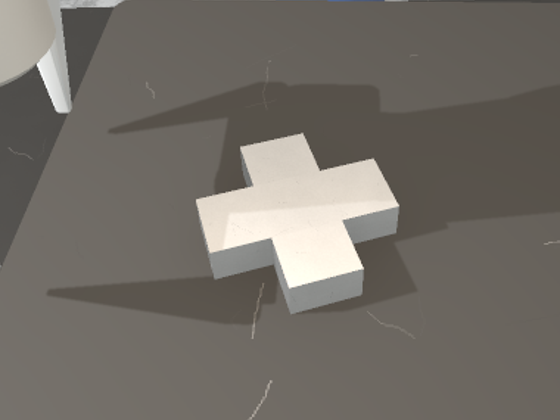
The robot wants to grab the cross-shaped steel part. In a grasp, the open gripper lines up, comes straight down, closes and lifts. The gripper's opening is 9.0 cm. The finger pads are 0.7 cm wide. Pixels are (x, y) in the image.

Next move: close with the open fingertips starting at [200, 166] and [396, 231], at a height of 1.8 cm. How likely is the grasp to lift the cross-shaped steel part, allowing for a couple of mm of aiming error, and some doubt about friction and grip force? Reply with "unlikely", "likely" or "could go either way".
could go either way
